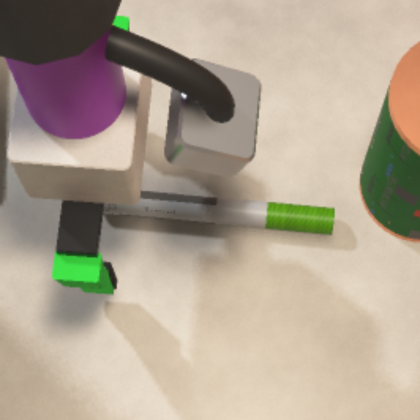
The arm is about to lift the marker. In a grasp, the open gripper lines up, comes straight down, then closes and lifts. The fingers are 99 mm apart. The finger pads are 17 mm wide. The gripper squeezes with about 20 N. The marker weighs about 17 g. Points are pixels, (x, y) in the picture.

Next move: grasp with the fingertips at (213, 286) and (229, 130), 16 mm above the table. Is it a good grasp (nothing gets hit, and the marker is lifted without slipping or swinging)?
No
